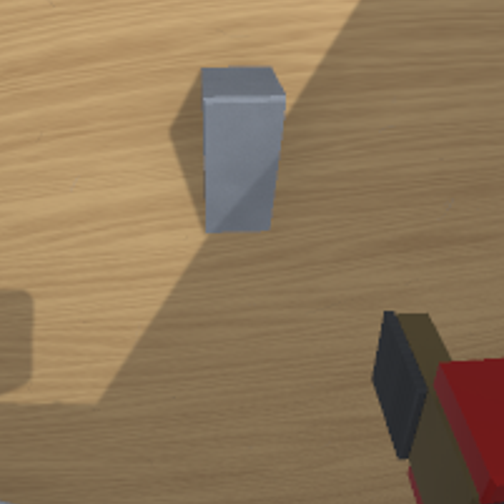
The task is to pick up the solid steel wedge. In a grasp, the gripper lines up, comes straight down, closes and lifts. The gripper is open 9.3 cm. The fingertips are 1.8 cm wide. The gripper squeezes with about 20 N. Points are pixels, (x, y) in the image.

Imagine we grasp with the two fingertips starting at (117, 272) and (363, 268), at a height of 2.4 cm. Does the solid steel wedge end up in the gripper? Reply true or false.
false
